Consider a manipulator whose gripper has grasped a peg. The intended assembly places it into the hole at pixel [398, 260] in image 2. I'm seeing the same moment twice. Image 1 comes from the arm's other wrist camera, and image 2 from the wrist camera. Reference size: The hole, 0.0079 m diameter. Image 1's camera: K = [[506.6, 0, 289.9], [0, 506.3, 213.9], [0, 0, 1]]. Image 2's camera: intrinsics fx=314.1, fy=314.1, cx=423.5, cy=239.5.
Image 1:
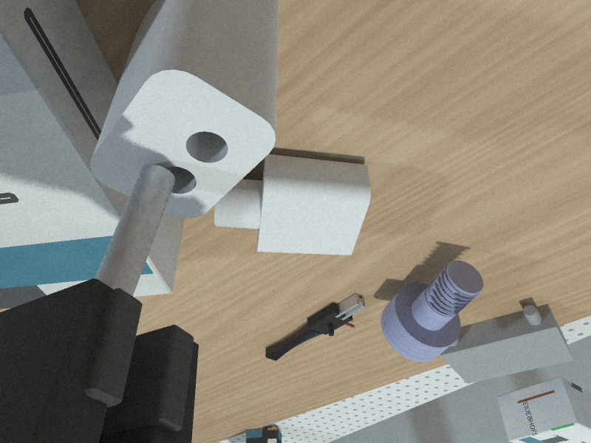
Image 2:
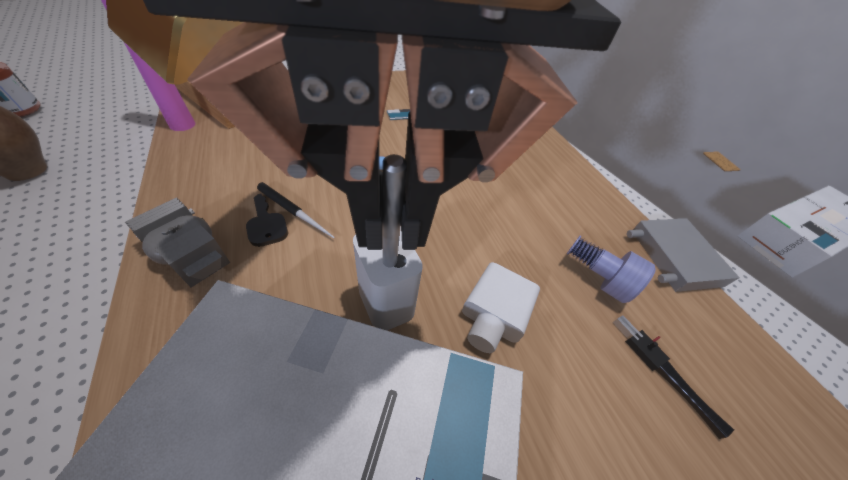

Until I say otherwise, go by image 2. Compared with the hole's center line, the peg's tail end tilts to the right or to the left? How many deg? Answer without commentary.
1 degree right

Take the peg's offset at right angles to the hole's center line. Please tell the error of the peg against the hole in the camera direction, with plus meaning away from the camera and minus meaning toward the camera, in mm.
-1 mm

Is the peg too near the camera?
Yes

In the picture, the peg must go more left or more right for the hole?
More right

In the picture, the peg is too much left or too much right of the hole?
Too much left

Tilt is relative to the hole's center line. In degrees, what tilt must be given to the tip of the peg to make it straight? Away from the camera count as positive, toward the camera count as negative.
-11°

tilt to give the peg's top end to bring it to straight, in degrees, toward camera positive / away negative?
-11°
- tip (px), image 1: [160, 171]
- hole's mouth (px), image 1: [176, 180]
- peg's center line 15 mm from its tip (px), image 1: [134, 234]
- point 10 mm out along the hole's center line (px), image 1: [169, 218]
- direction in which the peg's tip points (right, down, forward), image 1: [0.16, -0.81, 0.57]
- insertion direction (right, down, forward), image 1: [0.00, -0.76, 0.65]
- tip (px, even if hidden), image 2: [389, 261]
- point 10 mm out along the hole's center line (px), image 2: [399, 248]
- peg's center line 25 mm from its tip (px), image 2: [391, 236]
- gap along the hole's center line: 1 mm
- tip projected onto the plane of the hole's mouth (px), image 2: [389, 262]
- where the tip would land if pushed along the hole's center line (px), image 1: [160, 169]

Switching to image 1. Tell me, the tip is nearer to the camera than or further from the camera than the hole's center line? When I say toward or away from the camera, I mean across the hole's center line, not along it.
nearer

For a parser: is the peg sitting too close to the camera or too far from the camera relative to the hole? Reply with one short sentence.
It is too close to the camera.
